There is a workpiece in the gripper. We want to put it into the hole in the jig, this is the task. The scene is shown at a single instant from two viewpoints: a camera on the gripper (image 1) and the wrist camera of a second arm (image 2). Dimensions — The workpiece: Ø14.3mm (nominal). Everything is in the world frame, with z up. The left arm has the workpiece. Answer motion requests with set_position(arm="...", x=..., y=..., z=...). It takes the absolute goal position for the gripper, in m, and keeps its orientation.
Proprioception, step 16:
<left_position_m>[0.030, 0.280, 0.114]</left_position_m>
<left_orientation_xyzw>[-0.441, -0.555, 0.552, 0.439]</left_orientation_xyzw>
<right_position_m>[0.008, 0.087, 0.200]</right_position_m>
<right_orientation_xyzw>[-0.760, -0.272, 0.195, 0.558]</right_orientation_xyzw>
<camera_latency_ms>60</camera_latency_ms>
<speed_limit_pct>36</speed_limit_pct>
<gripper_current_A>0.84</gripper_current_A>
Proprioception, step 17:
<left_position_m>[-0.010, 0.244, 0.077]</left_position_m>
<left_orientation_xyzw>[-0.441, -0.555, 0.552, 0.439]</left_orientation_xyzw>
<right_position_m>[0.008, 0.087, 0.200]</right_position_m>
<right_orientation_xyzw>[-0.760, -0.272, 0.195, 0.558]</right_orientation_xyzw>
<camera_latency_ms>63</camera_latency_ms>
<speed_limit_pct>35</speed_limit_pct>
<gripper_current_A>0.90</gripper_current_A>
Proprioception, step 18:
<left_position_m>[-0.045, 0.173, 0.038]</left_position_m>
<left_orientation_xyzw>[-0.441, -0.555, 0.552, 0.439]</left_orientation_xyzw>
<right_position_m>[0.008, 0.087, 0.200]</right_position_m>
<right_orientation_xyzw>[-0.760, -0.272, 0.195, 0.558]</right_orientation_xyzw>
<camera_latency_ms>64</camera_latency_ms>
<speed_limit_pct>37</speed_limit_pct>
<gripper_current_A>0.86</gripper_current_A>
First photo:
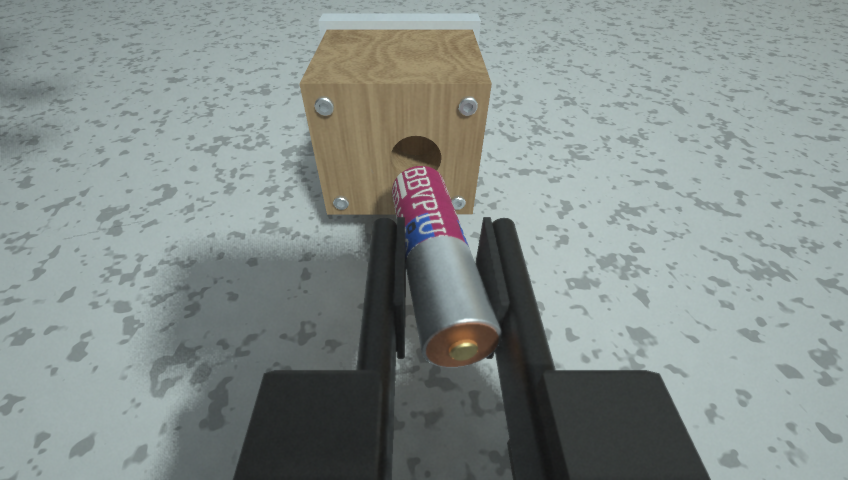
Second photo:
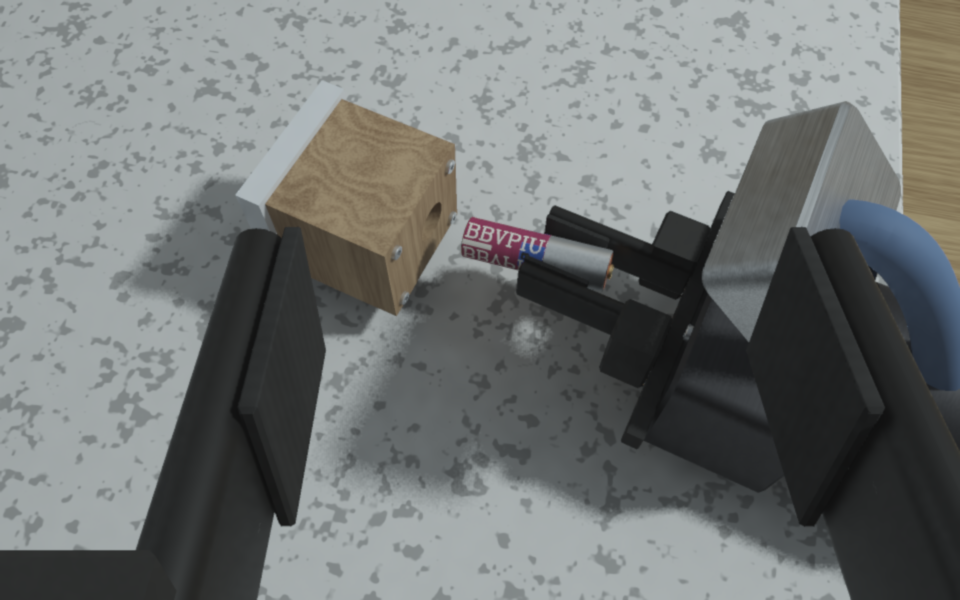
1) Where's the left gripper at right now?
[-0.045, 0.173, 0.038]

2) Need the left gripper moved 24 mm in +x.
set_position(arm="left", x=-0.021, y=0.173, z=0.038)

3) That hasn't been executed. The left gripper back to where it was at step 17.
set_position(arm="left", x=-0.010, y=0.244, z=0.077)
